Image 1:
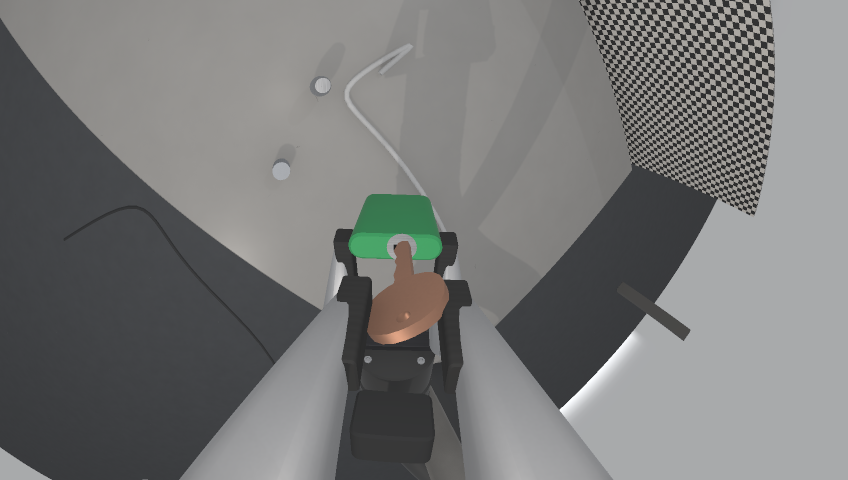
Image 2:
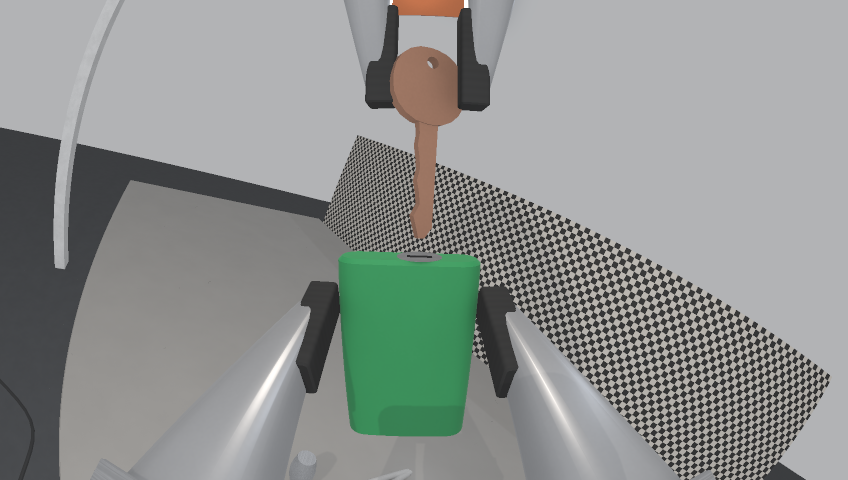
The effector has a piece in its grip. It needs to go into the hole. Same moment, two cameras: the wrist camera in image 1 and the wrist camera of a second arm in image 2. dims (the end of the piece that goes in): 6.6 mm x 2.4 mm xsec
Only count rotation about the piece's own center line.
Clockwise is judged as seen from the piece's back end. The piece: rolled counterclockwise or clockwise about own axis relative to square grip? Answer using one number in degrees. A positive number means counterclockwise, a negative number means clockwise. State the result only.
29
